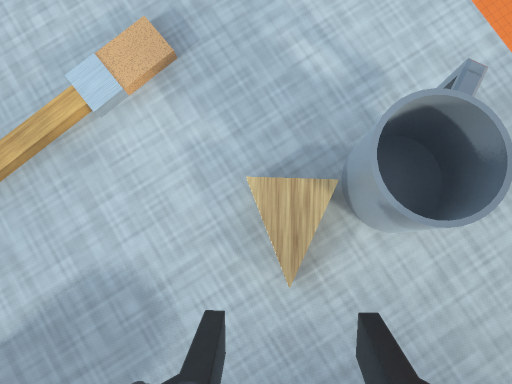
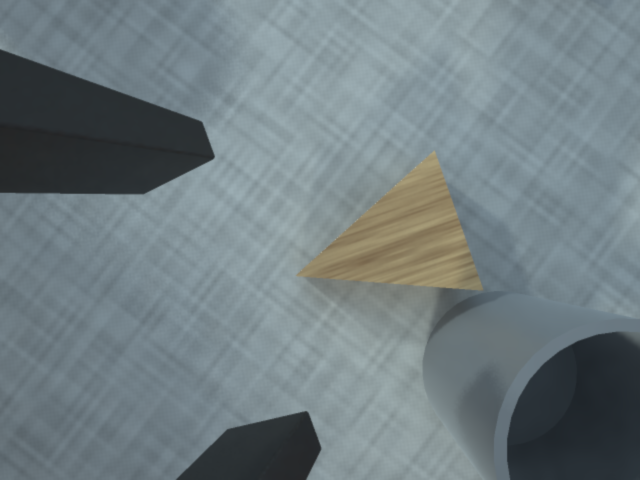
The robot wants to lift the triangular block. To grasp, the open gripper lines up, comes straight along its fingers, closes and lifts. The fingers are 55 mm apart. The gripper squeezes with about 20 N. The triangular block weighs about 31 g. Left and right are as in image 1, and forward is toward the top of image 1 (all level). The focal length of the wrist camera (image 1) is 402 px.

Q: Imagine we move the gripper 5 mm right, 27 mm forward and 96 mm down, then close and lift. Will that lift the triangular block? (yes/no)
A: yes

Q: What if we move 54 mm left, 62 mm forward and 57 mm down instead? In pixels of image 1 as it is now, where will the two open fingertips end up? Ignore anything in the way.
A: [144, 202] and [238, 203]

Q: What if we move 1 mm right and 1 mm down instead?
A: [227, 333] and [358, 335]

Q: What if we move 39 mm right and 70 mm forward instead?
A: [315, 168] and [441, 169]

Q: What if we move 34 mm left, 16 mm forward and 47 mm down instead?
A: [172, 283] and [273, 285]

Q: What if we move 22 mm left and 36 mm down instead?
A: [189, 317] and [297, 319]
